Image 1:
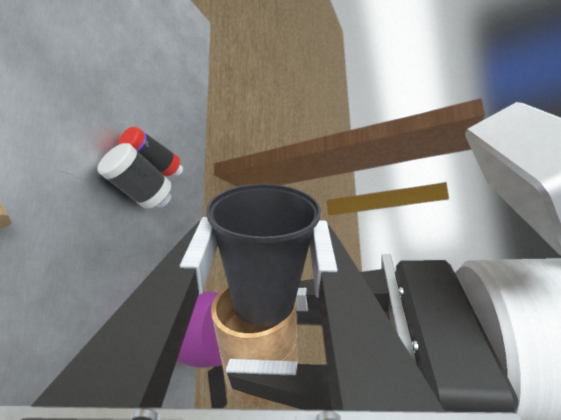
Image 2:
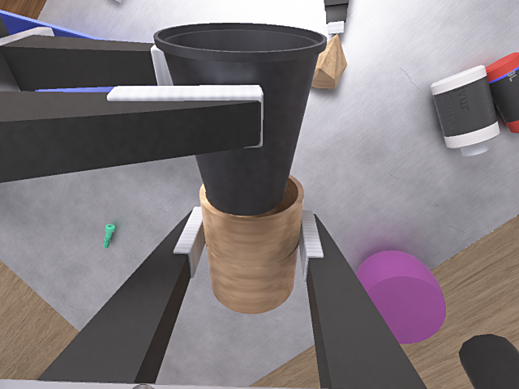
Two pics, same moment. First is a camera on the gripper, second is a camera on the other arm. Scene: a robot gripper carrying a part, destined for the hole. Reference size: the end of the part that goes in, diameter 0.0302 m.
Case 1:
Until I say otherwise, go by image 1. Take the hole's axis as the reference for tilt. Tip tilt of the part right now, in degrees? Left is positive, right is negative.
+4°

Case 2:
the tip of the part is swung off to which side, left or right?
left

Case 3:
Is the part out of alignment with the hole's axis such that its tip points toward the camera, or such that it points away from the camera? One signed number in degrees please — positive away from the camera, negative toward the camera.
1

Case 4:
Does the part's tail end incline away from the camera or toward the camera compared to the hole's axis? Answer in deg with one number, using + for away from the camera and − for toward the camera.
-1

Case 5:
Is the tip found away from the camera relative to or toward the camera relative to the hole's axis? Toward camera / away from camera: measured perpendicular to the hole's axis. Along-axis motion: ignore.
Toward

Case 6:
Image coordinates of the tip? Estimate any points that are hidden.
(264, 302)

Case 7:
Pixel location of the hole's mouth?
(254, 302)

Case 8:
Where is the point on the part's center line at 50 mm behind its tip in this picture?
(264, 215)

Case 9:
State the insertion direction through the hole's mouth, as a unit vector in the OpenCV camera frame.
[0.03, 0.87, 0.49]

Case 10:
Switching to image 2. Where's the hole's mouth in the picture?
(252, 189)

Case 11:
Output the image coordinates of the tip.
(246, 190)

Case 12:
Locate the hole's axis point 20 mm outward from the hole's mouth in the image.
(252, 144)

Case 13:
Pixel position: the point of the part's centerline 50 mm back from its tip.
(242, 49)

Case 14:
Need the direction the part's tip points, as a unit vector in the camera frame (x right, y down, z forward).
[-0.03, 0.79, 0.62]

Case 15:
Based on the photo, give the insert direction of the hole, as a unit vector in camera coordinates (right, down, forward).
[-0.03, 0.83, 0.56]

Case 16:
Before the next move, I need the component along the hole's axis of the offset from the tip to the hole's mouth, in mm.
3 mm

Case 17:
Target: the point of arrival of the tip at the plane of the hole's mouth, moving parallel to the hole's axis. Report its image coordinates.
(246, 197)

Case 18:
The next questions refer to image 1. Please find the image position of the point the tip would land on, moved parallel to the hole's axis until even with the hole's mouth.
(264, 306)

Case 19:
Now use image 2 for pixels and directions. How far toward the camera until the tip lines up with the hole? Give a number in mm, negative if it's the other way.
-6

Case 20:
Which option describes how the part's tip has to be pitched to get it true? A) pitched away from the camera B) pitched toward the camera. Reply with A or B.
B

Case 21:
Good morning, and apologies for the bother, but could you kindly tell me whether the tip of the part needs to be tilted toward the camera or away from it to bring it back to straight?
Toward
